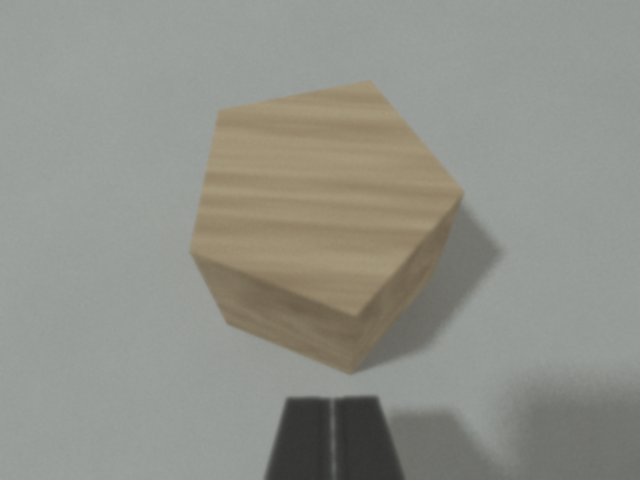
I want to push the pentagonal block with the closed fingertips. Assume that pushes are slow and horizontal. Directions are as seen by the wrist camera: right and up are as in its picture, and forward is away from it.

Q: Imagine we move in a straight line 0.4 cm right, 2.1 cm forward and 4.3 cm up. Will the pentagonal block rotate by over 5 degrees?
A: Yes
